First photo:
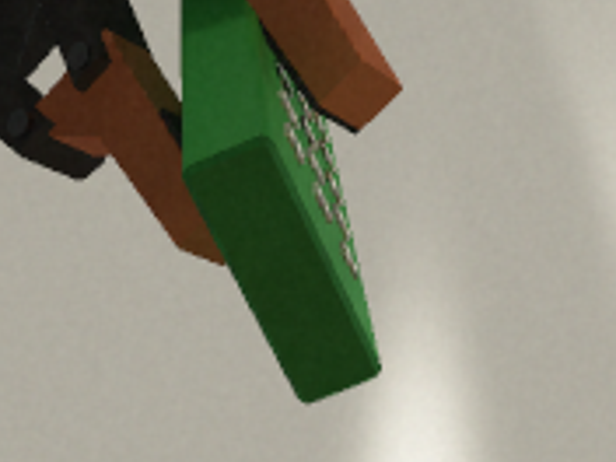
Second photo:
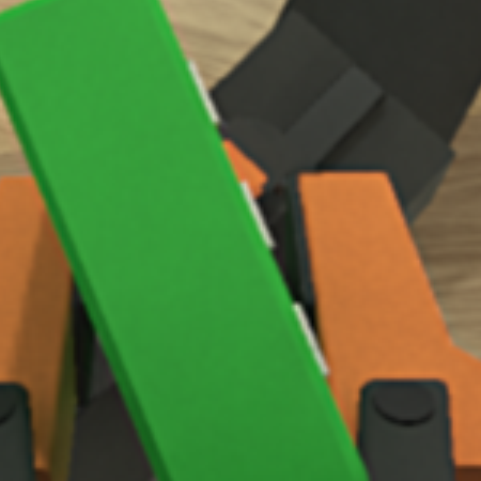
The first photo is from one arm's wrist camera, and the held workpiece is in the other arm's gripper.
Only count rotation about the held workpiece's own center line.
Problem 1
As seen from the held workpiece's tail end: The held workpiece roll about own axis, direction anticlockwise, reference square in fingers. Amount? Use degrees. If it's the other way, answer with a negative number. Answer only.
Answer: 23
